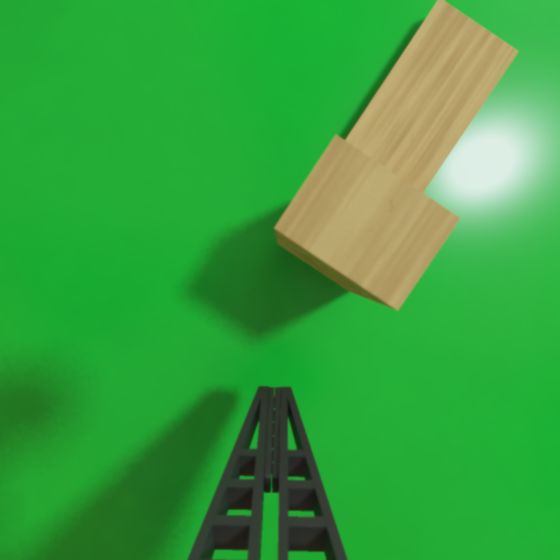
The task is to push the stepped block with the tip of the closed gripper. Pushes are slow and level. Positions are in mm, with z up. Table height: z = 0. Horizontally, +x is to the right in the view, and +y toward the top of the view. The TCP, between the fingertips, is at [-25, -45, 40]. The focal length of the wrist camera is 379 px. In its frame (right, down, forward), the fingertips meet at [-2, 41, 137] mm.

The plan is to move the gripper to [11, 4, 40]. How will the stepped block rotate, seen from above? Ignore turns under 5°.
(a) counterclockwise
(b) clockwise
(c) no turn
a
